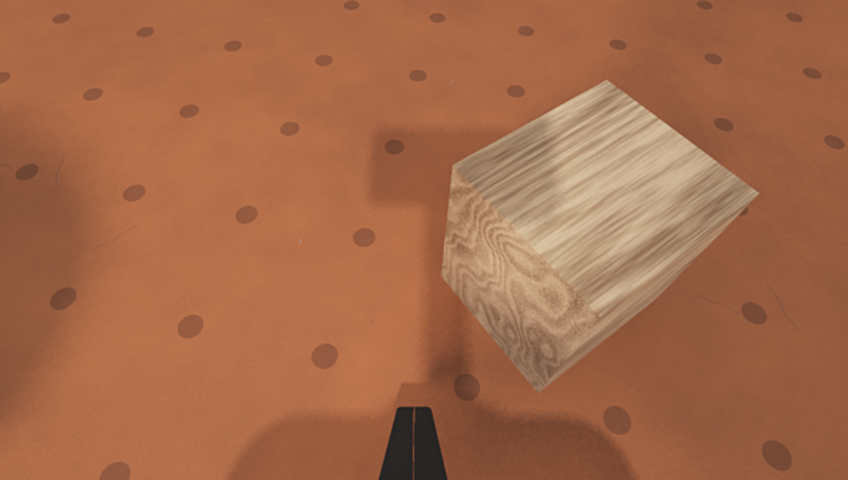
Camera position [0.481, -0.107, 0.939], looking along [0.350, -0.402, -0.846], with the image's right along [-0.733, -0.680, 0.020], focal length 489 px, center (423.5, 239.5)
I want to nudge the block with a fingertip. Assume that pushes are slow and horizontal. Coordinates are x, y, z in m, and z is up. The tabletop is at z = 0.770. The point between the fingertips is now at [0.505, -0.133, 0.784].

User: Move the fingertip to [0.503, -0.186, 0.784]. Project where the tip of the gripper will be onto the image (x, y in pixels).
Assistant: [519, 301]

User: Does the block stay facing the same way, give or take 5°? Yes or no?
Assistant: Yes

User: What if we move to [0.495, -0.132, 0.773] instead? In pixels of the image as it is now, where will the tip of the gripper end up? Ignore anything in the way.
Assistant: [431, 444]

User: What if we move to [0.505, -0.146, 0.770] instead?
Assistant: [440, 392]
